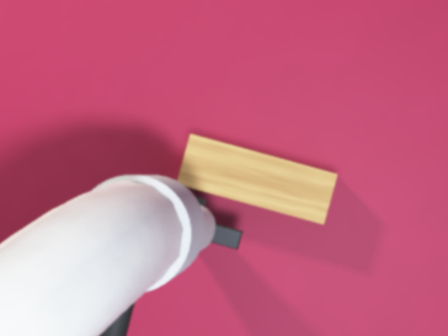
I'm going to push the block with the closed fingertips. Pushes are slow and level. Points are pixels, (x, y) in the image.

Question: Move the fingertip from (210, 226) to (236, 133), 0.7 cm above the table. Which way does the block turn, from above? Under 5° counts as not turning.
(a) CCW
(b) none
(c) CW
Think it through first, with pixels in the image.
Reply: In the image, it goes mostly up.
The center of mass is at (258, 179).
The push's line passes left of the center of mass.
Pushing up, left of the center of mass, turns it clockwise.
Answer: c
